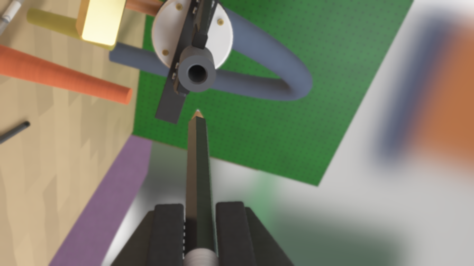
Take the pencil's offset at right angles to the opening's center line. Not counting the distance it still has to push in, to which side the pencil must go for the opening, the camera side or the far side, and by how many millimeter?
To the camera side, 11.9 mm.
